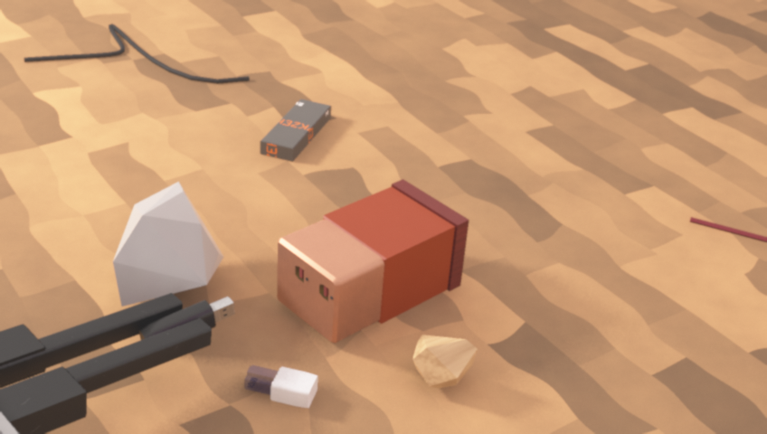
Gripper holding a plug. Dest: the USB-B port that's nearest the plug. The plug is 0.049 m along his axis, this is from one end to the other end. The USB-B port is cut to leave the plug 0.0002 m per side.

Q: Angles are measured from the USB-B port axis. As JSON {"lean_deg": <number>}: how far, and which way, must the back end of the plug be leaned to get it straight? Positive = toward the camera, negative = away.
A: {"lean_deg": 12}
